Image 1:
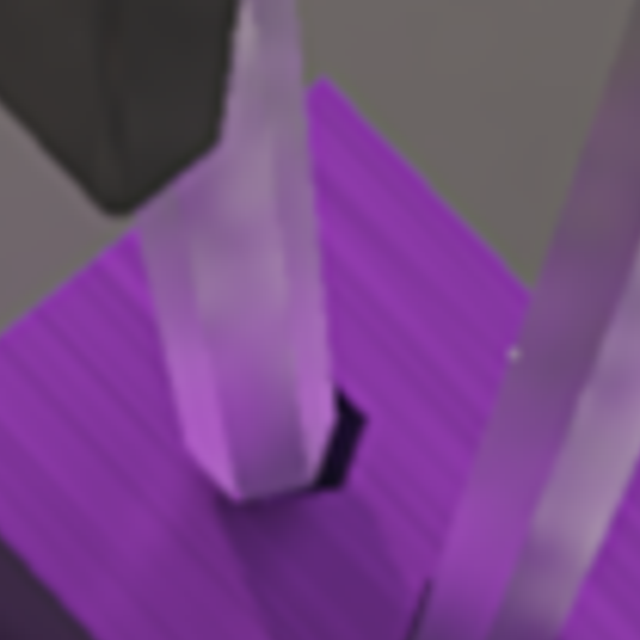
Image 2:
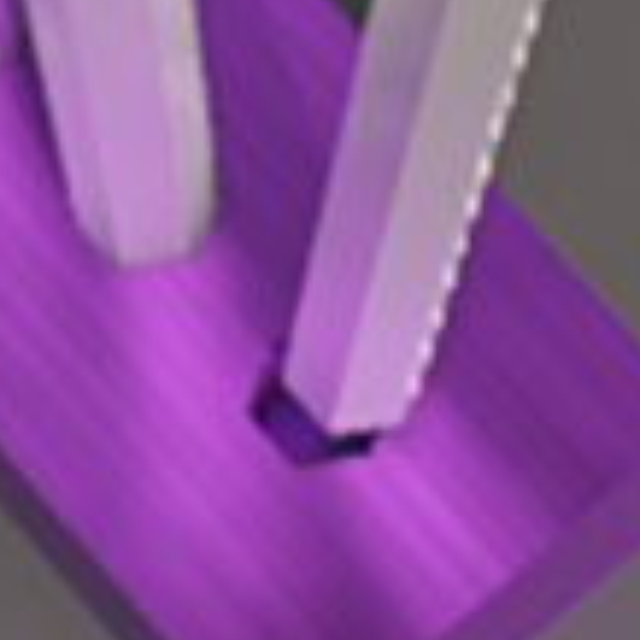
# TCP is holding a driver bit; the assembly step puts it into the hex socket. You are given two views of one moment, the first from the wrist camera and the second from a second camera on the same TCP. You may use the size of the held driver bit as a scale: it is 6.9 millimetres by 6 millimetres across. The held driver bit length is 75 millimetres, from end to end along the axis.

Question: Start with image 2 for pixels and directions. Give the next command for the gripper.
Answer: Tilt the driver bit's upper end 7° to the left and 6° nearer to the camera, pivoting on its tip. Shift the driver bit 1.6 mm to the left and 0.7 mm nearer to the camera. Then slide it straight in.
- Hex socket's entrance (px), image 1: x=291, y=432
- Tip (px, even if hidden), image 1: x=260, y=434
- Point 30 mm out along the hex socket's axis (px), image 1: x=356, y=141
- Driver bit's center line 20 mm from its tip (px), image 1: x=239, y=302
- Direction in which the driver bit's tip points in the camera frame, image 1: [0.15, 0.12, 0.98]
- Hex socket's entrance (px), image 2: x=321, y=399
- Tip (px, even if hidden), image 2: x=352, y=374
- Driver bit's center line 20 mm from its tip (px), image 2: x=406, y=184
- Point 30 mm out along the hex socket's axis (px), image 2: x=308, y=178
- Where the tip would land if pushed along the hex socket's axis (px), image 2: x=353, y=384
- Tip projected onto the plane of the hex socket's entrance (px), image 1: x=258, y=447

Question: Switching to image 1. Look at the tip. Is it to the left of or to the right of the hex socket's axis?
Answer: Left

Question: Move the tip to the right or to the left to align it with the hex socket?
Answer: Right
